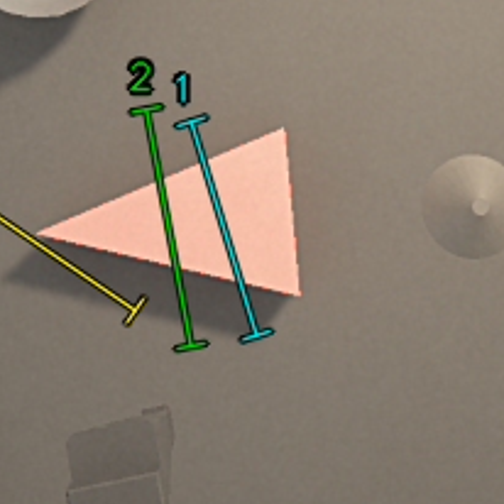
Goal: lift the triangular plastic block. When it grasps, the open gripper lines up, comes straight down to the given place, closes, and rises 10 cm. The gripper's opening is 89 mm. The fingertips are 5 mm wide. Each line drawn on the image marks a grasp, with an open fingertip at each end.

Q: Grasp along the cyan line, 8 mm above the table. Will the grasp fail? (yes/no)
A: no
